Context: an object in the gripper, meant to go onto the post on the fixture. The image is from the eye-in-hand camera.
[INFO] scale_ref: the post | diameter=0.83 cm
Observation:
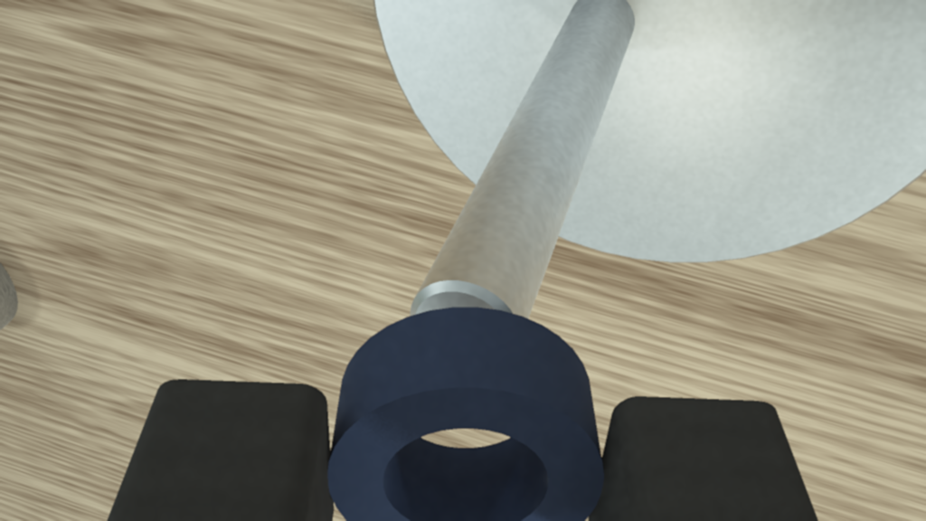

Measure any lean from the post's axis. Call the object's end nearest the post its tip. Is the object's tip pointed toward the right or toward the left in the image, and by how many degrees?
Toward the left, 16°
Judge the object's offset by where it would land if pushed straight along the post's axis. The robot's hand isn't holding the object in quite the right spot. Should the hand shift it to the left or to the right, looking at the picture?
It should shift it to the left.
